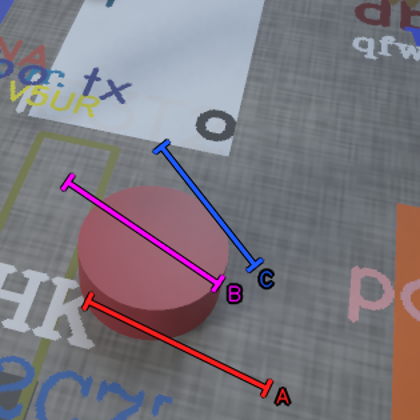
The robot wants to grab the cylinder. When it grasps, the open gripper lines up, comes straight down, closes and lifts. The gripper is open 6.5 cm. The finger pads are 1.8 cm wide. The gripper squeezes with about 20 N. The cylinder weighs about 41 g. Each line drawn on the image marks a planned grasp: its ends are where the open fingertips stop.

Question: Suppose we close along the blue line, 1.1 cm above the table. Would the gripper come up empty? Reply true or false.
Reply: true
